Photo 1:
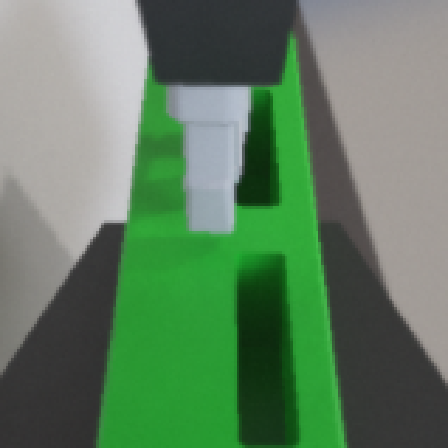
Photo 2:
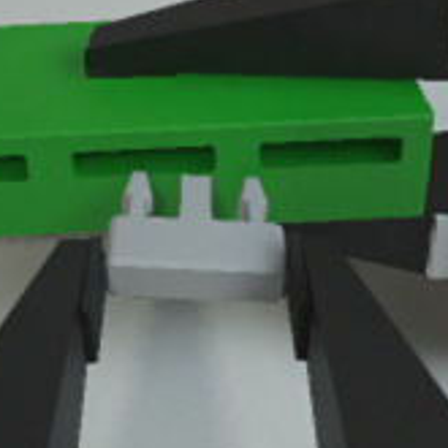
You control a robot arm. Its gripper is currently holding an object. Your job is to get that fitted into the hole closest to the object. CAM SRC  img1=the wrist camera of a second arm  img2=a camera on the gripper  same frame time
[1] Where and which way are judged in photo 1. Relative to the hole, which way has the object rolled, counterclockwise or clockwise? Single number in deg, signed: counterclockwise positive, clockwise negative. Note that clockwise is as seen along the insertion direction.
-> -6

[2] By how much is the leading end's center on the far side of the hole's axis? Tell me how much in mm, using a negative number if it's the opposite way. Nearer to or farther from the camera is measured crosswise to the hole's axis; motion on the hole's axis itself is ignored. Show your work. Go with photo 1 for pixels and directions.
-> Photo 1: leading end at (220, 171), hole at (254, 142)
Photo 2: leading end at (194, 186), hole at (143, 162)
Let g be the gap along the axis, d the offset away from photo 1's camera, and s the offset to the right in photo 1
s ≈ -4.8 mm
In photo 1 it looks -4.0 mm out along the axis: 0.82 g + 0.57 d + 0.01 s = -4.0
In photo 2 it looks 10.7 mm across the axis (right is positive): -1.0 d - 0.07 s = 10.7
Solving: g = 2.4 mm, d = -10.4 mm
Answer: -10.4

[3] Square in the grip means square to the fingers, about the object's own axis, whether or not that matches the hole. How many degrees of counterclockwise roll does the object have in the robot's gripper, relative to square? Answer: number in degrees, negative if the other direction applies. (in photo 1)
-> -4

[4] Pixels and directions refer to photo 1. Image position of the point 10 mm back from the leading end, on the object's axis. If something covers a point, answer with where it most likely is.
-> (219, 108)

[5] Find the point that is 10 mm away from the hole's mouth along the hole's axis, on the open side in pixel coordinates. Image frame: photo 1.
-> (256, 84)

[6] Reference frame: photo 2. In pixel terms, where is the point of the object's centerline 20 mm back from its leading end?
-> (195, 243)

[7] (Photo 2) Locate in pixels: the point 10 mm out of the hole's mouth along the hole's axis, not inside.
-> (143, 188)

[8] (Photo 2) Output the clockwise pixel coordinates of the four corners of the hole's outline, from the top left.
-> (70, 152), (215, 145), (216, 171), (73, 178)

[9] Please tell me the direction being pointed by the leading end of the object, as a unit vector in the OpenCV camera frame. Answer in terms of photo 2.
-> [-0.01, -0.56, 0.83]

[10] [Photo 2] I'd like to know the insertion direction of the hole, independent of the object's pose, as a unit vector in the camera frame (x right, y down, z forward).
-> [-0.04, -0.55, 0.83]

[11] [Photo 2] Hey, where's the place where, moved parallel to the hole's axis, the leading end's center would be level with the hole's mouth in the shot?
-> (194, 180)

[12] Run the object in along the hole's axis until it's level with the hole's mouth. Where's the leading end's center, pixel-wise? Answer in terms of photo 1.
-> (220, 185)
